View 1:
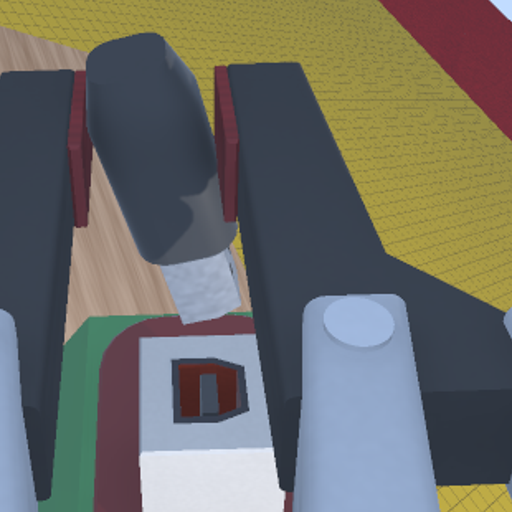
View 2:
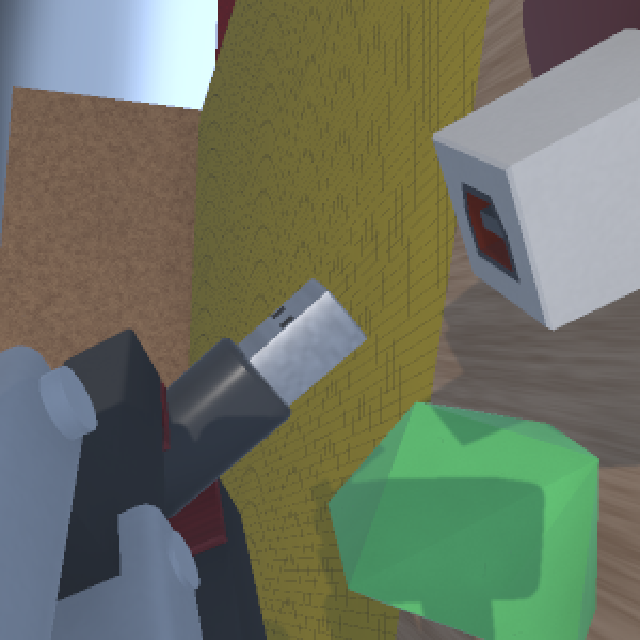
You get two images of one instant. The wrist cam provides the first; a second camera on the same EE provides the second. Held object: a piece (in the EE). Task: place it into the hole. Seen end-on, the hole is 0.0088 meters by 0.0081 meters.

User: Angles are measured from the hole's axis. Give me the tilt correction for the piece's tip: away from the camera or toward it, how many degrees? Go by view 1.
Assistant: Toward the camera, 6°
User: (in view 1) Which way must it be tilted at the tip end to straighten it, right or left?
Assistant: left
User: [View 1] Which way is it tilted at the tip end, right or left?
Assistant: right
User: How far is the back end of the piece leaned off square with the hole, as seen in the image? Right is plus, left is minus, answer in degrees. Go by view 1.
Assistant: -13°
